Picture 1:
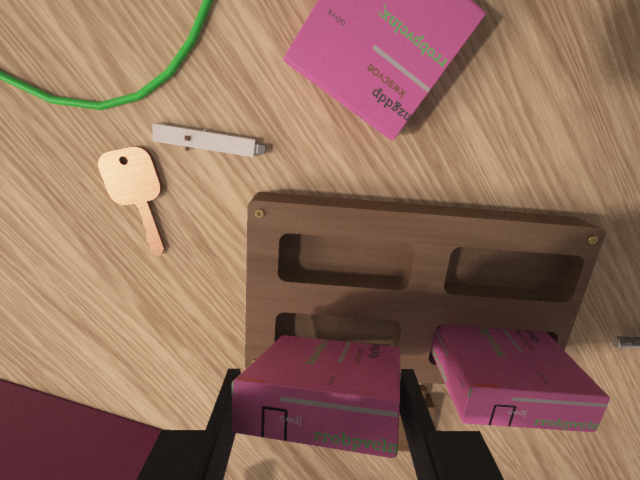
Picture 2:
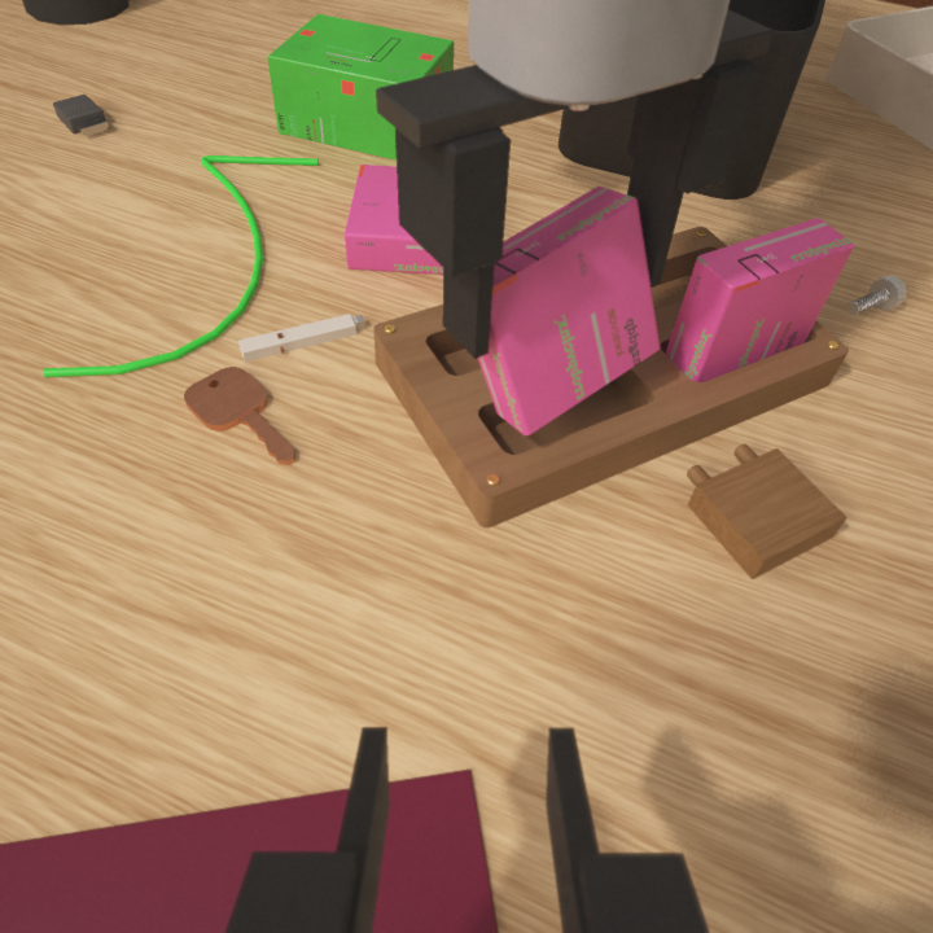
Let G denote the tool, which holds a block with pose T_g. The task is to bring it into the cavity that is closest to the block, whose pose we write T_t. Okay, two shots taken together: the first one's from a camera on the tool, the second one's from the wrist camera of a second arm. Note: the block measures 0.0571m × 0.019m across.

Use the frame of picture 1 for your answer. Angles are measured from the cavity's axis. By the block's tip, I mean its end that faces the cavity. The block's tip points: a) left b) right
b
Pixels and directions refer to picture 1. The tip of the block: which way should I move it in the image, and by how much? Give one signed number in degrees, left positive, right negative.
11°
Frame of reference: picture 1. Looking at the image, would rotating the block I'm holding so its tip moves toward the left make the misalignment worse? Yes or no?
No
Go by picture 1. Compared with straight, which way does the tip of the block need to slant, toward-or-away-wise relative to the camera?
Toward the camera
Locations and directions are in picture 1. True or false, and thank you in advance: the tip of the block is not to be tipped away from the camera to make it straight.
True
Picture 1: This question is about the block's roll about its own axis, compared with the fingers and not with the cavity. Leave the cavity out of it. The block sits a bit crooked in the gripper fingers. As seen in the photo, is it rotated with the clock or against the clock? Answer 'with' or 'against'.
with
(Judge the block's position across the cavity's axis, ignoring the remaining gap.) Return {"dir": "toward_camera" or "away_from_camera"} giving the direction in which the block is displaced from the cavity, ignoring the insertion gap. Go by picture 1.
{"dir": "away_from_camera"}
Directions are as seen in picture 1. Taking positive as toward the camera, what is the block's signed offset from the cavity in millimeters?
-2.9 mm
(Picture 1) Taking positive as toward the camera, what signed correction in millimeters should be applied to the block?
+2.9 mm
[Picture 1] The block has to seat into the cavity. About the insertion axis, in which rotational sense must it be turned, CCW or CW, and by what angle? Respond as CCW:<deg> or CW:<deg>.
CW:5
